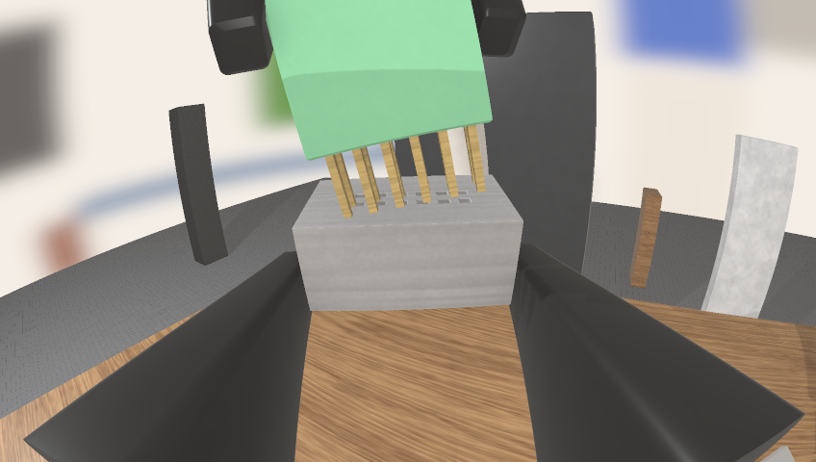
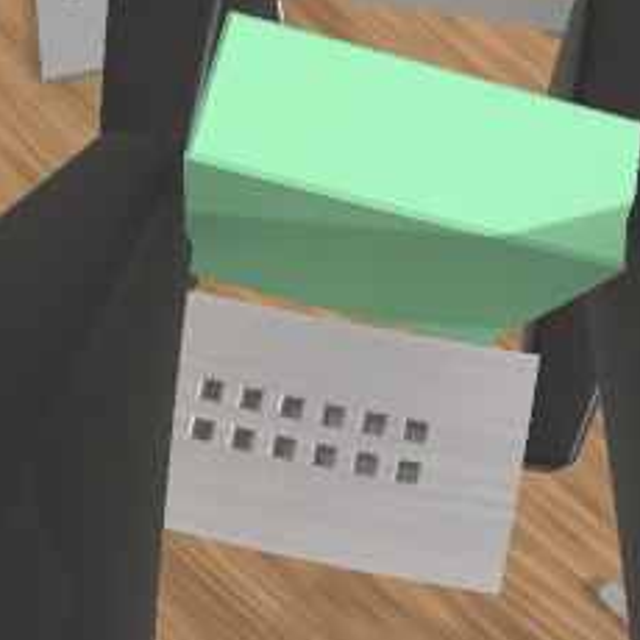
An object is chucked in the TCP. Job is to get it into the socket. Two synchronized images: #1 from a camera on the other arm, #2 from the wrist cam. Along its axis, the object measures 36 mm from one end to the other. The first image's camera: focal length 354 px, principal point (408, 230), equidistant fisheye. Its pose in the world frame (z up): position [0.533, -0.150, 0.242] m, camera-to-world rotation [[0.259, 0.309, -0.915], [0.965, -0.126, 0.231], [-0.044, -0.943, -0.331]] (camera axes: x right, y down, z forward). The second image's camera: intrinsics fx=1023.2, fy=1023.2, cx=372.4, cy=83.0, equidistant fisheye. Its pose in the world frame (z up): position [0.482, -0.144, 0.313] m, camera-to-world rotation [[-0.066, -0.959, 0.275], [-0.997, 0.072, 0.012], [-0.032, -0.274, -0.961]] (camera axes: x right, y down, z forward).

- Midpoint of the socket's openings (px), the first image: (412, 197)
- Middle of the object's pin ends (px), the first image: (413, 197)
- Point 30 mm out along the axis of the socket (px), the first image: (406, 12)
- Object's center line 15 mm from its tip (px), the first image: (387, 86)
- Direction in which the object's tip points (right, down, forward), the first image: [0.21, 0.86, 0.46]
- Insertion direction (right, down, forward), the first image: [0.03, 0.88, 0.47]
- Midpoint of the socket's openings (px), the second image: (307, 431)
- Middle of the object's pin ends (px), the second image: (331, 284)
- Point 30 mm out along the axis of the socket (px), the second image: (265, 381)
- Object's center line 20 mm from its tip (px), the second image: (372, 222)
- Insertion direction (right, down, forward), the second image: [0.02, 0.42, 0.91]
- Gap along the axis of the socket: 4.9 mm
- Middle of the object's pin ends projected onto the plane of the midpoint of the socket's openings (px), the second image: (334, 297)
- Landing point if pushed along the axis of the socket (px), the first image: (414, 230)
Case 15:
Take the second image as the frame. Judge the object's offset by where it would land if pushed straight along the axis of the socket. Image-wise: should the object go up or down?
Down
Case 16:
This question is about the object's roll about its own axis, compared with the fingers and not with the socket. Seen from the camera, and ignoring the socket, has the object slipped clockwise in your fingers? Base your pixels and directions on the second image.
Yes
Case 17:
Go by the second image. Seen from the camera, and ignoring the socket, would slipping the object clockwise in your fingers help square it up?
No
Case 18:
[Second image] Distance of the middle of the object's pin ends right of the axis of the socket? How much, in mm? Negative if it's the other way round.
2.2
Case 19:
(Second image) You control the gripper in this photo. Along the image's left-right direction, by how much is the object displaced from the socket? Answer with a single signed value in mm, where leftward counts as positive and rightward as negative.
-2.2 mm
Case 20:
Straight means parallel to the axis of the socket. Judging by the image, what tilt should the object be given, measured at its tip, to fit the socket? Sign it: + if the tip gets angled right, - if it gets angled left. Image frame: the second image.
10°
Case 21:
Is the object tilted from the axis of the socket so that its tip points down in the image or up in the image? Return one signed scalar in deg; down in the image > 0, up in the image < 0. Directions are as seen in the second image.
-2
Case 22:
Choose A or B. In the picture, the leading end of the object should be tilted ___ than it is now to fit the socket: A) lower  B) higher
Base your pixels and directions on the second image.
A
